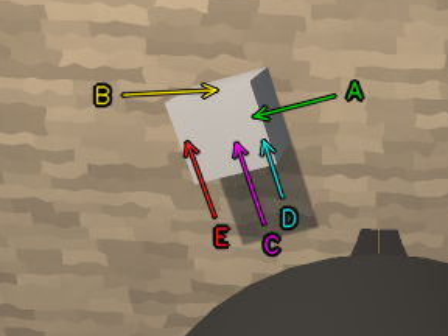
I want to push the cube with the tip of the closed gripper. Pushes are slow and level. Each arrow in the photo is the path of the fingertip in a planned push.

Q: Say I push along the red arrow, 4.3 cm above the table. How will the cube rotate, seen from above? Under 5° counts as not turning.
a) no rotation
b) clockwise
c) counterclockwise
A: b
